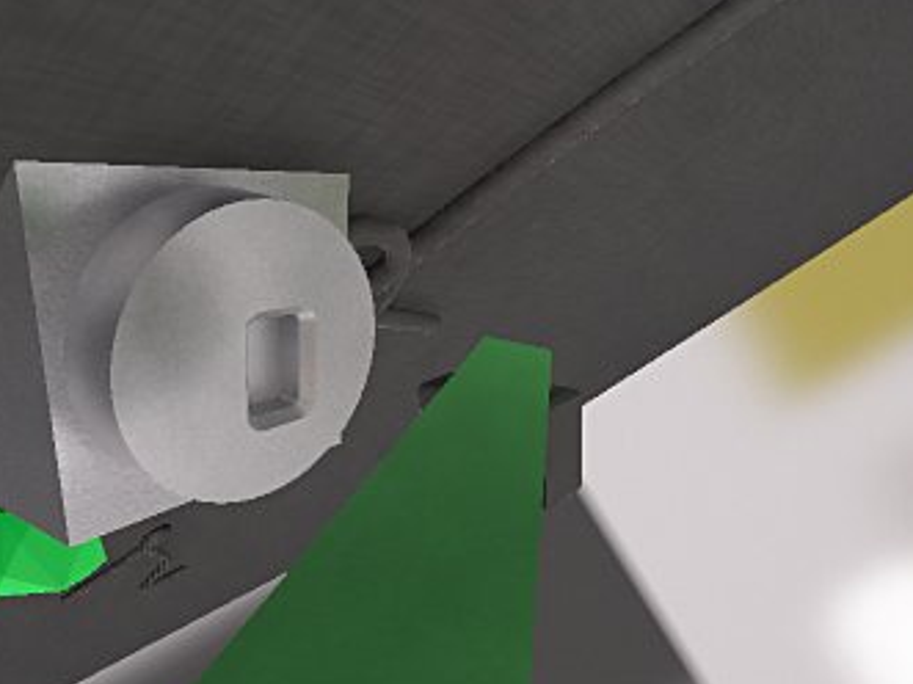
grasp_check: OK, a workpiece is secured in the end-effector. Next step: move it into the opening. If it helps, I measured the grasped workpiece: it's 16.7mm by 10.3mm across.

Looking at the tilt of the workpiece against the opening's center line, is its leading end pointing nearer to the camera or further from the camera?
further
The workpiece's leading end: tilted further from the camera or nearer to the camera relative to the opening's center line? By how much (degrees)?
further, 6 degrees
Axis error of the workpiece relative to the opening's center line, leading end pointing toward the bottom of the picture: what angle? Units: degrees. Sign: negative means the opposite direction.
8
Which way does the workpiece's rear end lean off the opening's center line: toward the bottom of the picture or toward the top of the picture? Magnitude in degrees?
up, 8 degrees
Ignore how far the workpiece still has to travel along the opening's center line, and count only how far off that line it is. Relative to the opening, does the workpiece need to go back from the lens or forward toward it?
Forward toward the lens, 1.0 mm.
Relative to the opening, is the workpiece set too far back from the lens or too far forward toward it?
Too far back from the lens, 1.0 mm.
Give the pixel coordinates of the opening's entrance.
(282, 368)
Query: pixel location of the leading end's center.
(439, 426)
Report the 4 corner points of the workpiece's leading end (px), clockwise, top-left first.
(417, 387), (452, 374), (458, 461), (425, 478)
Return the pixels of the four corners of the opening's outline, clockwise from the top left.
(254, 324), (307, 315), (306, 407), (256, 422)
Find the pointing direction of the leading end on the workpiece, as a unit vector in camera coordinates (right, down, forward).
[-0.89, -0.16, 0.42]
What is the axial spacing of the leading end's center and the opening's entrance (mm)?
33.2 mm
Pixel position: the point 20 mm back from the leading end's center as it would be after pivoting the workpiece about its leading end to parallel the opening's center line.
(545, 467)
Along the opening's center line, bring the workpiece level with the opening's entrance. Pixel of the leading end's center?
(287, 368)
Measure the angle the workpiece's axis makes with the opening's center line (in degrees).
10 degrees
